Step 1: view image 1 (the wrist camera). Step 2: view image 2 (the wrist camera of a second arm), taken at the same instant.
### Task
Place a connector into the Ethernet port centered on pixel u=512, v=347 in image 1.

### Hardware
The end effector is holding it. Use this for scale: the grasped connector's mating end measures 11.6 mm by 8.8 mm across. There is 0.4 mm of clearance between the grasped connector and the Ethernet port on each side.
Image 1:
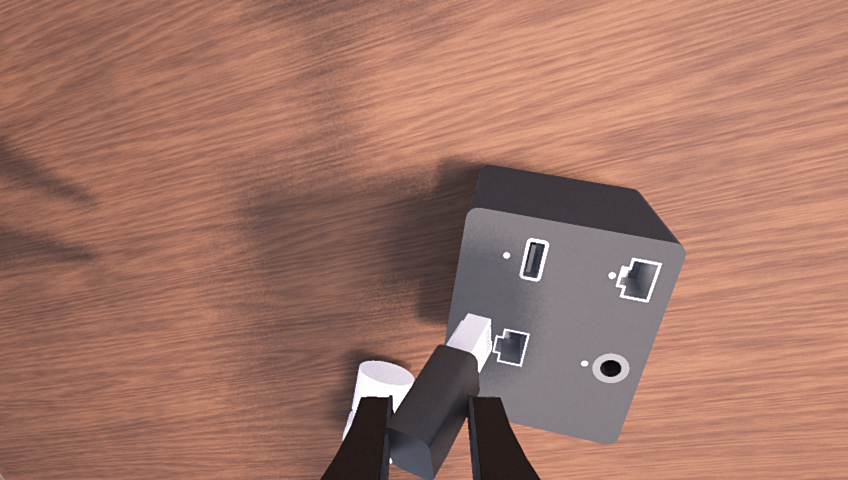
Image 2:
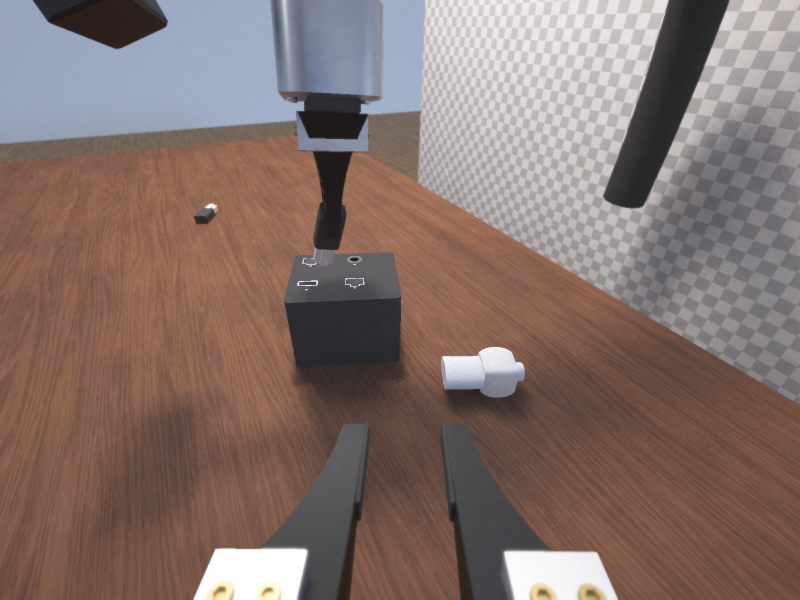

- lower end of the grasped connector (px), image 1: [480, 330]
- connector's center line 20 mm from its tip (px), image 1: [450, 382]
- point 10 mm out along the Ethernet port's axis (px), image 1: [512, 365]
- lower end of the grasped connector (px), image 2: [322, 260]
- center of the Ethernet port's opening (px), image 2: [354, 281]
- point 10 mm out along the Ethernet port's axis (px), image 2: [354, 269]
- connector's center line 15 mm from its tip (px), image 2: [325, 243]
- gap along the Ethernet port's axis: 26 mm
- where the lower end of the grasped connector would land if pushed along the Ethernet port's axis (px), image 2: [326, 292]
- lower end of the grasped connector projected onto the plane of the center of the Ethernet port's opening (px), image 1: [486, 289]

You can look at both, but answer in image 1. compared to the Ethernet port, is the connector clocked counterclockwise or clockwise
counterclockwise

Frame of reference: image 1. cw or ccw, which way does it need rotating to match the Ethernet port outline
cw

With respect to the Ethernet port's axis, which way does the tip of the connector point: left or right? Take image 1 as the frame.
right

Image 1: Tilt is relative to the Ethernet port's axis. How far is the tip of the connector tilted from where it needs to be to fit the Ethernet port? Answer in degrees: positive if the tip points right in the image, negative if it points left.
+17°

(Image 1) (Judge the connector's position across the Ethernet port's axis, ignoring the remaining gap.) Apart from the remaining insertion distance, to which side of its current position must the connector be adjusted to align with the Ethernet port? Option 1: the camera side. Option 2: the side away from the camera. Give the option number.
2

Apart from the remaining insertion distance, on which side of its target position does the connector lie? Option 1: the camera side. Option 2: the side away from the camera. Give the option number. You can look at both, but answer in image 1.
1

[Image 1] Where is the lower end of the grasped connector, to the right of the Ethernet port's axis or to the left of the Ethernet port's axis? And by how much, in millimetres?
10 mm left

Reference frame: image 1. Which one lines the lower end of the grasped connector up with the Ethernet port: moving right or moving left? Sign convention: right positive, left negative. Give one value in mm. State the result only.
10

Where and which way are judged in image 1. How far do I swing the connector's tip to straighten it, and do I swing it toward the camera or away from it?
13°, away from the camera

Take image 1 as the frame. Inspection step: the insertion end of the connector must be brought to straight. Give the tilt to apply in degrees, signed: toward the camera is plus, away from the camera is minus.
-13°
